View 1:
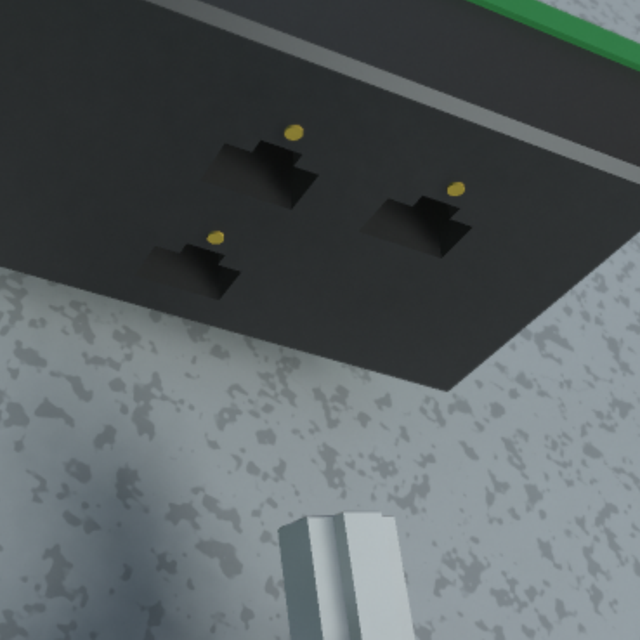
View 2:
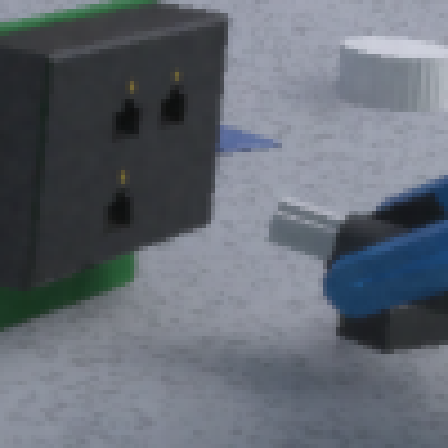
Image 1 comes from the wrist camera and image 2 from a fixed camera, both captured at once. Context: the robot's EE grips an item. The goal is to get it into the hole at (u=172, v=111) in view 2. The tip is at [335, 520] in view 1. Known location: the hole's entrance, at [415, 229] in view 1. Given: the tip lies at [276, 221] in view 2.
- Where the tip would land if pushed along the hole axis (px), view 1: [324, 309]
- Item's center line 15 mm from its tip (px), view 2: [339, 243]
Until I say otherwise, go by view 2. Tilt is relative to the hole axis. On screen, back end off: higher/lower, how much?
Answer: Lower, 7.0°
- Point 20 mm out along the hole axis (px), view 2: [251, 126]
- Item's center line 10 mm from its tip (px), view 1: [349, 614]
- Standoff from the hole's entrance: 29.1 mm
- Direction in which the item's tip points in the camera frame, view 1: [-0.10, -0.88, 0.46]
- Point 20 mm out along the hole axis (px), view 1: [433, 373]
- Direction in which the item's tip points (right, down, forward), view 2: [-0.93, -0.28, 0.22]
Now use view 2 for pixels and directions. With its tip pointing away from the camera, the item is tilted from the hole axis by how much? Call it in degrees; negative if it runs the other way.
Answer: -14.6
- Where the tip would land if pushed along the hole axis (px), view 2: [161, 197]
